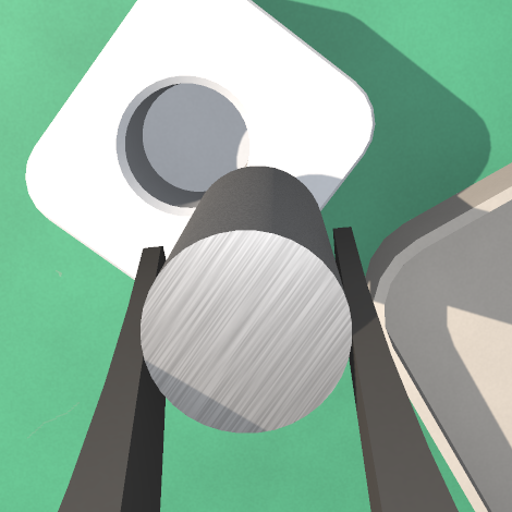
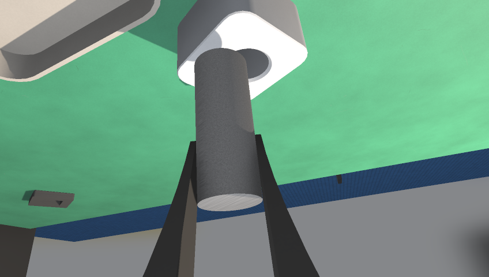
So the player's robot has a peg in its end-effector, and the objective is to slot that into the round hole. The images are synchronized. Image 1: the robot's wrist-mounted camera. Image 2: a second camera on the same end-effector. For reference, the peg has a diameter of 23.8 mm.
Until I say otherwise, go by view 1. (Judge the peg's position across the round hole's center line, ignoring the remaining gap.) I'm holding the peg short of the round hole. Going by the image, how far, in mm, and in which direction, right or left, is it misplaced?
13.8 mm, right
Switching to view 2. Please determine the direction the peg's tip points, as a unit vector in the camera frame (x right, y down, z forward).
[-0.09, -0.89, 0.44]
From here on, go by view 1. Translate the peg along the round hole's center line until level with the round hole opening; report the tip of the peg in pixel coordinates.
(259, 220)
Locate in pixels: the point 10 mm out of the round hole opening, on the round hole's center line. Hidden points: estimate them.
(181, 152)
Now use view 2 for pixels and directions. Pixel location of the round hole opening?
(246, 67)
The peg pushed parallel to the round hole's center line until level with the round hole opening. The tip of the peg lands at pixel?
(219, 48)
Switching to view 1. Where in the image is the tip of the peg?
(258, 230)
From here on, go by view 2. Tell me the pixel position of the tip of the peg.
(220, 66)
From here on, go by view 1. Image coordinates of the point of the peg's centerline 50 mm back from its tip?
(250, 302)
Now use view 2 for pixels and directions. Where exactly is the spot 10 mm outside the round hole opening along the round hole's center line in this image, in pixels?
(248, 82)
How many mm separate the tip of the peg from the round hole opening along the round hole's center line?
11.2 mm
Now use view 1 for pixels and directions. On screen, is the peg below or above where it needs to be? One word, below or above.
below
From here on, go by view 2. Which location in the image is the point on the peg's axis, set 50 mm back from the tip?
(227, 168)
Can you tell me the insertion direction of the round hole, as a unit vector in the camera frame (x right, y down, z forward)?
[-0.09, -0.89, 0.44]
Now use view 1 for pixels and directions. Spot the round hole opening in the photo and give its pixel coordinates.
(186, 147)
